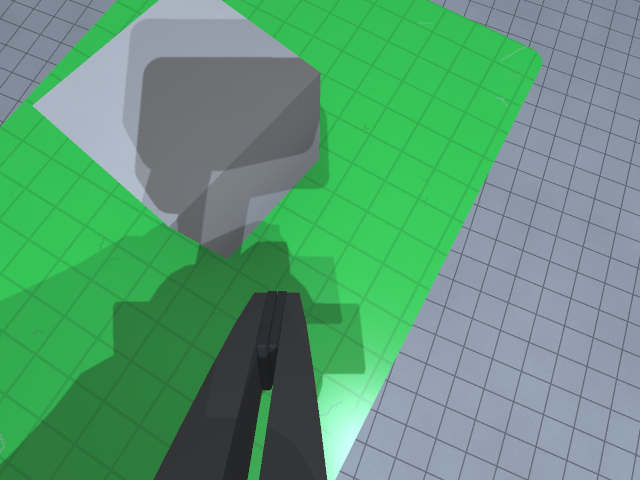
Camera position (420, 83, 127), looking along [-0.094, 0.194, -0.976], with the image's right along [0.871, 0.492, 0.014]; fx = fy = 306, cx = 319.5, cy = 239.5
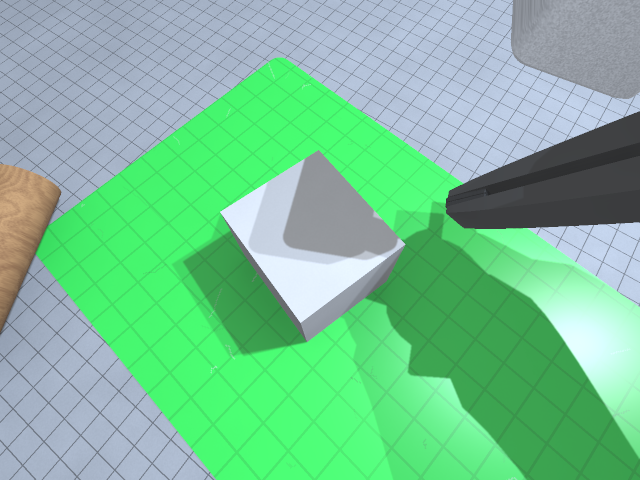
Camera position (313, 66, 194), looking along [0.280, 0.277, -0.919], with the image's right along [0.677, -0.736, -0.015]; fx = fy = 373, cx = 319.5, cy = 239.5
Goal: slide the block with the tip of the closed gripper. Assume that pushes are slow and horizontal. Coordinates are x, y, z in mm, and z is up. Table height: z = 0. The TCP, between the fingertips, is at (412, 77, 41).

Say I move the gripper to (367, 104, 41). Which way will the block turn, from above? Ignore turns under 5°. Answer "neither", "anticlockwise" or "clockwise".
clockwise
